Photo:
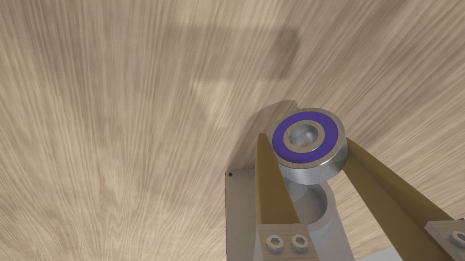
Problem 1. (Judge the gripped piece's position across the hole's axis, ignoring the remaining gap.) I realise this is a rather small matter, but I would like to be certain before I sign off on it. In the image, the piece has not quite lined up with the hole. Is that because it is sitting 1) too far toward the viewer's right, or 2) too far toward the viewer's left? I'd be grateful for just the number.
1

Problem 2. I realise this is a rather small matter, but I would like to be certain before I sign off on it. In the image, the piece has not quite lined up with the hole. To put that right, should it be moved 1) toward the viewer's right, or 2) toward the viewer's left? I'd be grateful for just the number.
2

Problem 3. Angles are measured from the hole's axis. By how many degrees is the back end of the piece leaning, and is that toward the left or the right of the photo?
16.2°, toward the left.

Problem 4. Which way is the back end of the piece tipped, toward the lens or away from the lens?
Toward the lens

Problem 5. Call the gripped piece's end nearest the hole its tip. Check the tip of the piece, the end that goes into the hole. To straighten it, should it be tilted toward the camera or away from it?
Toward the camera
